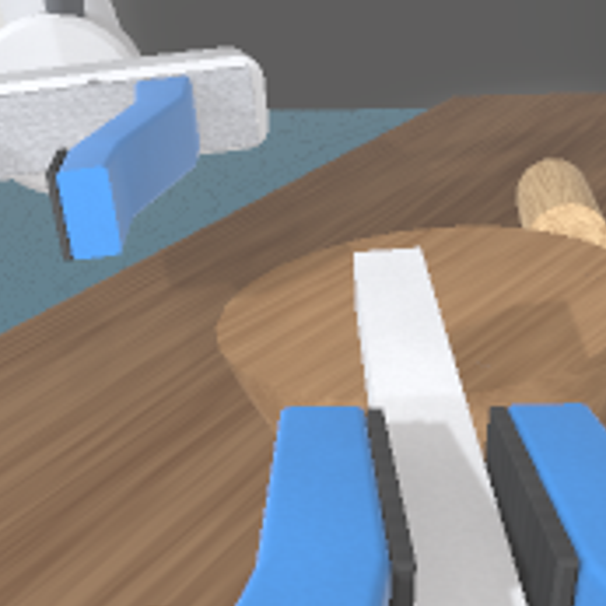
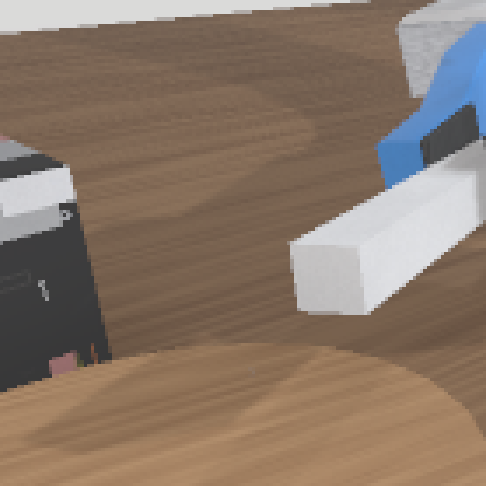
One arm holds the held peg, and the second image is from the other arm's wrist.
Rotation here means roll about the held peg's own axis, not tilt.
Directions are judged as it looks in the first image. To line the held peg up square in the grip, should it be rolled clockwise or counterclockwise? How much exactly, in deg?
clockwise, 4°
